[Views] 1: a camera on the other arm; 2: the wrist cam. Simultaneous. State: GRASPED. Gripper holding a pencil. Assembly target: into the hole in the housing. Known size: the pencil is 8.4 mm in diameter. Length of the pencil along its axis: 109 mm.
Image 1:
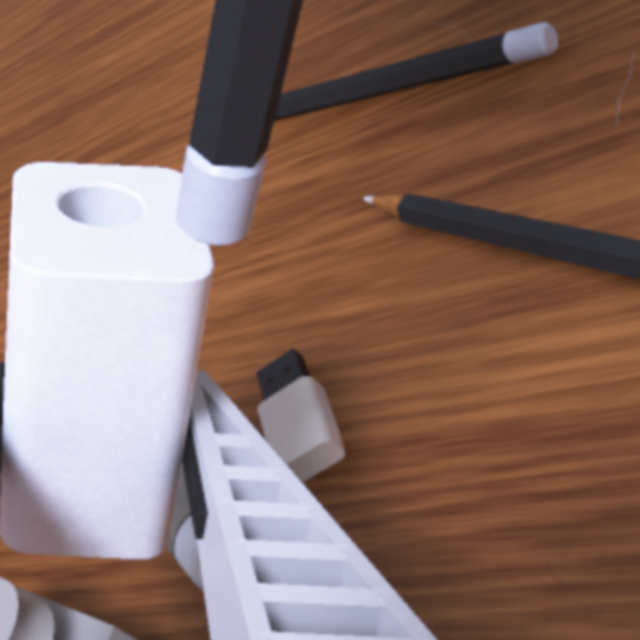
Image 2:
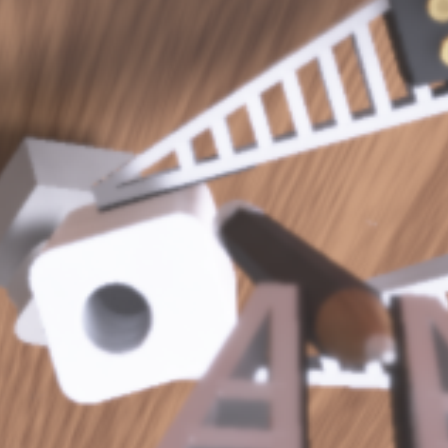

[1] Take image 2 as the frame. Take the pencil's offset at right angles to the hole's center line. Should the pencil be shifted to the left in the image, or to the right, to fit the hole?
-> It should be shifted to the left.
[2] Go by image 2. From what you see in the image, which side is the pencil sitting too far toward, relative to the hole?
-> The right
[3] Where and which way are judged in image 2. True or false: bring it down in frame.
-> True
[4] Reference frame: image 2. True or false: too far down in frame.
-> False
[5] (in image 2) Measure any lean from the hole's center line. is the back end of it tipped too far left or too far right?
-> right
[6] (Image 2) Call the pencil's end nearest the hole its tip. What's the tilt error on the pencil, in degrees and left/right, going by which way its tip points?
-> 7° left
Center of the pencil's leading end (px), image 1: x=211, y=227
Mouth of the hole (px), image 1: x=101, y=203
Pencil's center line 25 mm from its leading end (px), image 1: x=253, y=28
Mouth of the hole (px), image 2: x=115, y=318
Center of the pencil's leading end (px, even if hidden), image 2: x=237, y=226
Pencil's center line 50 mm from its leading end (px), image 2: x=286, y=268
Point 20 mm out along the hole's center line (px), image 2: x=105, y=346
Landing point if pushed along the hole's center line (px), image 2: x=237, y=216
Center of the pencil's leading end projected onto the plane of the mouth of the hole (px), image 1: x=198, y=306
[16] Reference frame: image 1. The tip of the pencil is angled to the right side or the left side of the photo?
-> It is angled to the left side.
